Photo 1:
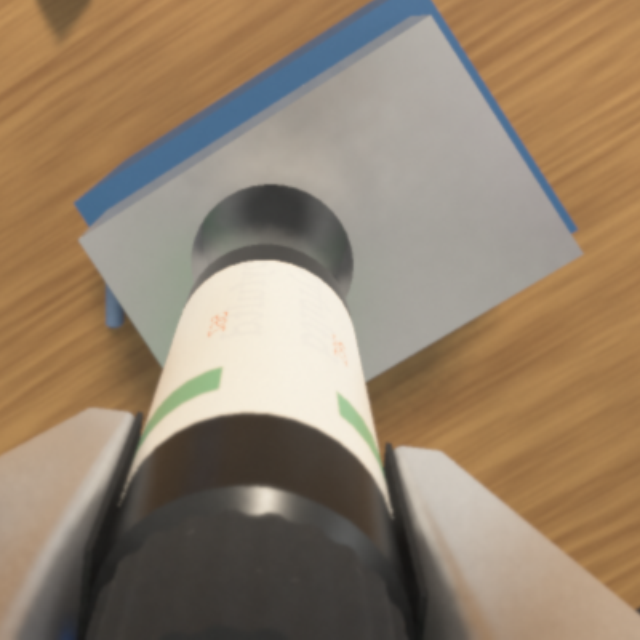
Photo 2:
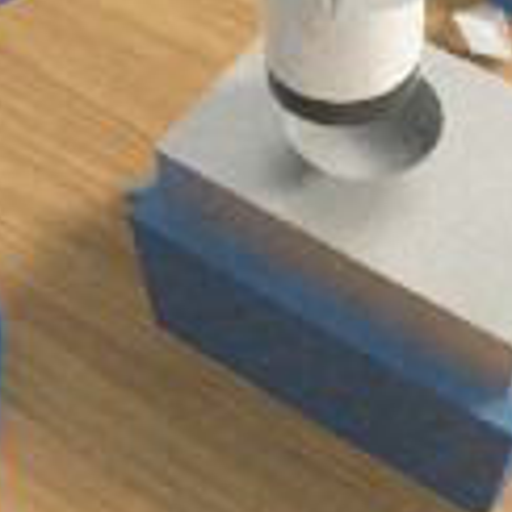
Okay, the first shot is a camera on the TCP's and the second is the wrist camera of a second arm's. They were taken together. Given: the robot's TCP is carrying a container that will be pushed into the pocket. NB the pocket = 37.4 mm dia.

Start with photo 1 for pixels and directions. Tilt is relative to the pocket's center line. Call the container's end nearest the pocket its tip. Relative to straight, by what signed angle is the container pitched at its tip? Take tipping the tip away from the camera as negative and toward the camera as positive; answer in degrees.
+2°
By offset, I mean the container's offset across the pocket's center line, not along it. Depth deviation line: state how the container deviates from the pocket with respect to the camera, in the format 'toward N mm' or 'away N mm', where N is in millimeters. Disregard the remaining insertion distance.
away 6 mm
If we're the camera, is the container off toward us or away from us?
away from us
